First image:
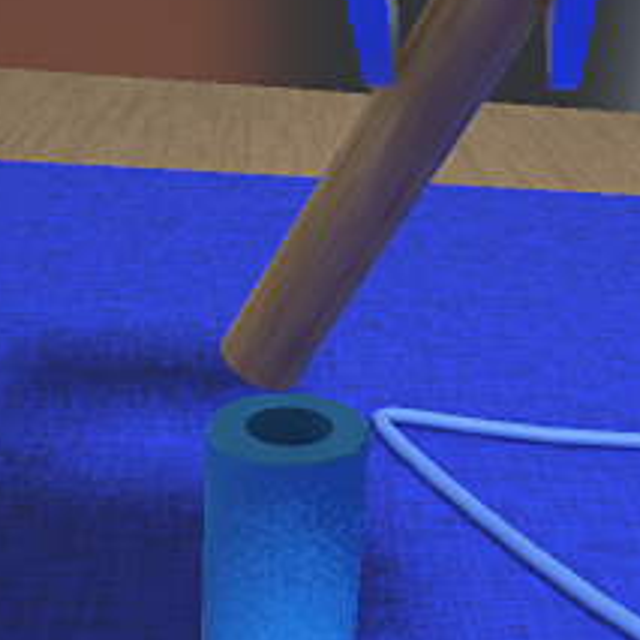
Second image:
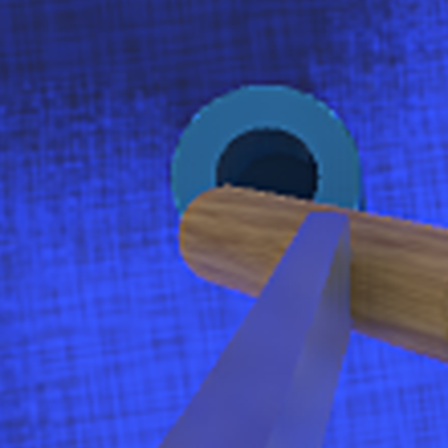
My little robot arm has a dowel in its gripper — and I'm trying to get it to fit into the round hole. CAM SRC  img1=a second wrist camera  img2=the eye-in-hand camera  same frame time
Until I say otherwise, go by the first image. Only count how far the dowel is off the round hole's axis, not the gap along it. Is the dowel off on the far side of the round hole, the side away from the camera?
No
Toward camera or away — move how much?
7.7 mm away from the camera.
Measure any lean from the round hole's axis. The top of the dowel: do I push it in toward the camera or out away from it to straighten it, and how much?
Out away from the camera, 14 degrees
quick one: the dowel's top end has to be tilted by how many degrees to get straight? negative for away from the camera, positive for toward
-14°
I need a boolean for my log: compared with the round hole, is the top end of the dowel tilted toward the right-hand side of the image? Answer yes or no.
yes
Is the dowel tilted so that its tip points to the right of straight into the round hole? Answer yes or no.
no
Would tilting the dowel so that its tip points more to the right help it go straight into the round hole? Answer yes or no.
yes
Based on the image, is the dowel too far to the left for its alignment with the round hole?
Yes
